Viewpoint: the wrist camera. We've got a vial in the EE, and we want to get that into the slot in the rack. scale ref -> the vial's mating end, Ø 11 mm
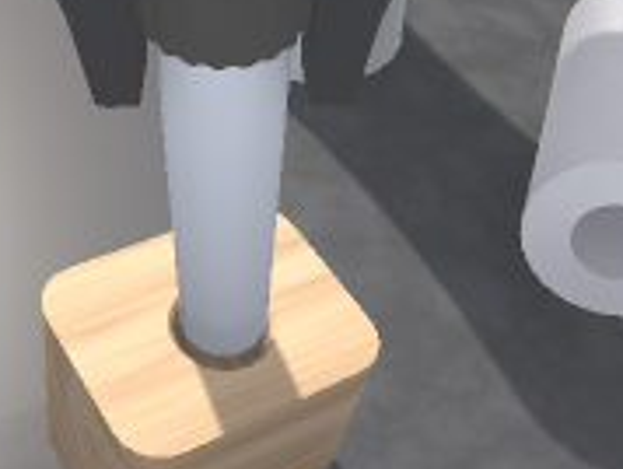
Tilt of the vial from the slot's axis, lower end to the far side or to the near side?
far side
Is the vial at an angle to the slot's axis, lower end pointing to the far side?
yes
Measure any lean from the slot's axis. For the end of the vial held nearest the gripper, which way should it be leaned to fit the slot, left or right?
right
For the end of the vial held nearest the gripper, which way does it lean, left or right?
left
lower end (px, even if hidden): [223, 319]
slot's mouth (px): [221, 325]
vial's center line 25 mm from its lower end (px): [223, 218]
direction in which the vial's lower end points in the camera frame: [0.00, 0.45, 0.89]
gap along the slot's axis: 1 mm
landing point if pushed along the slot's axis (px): [222, 325]
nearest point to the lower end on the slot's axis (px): [223, 319]
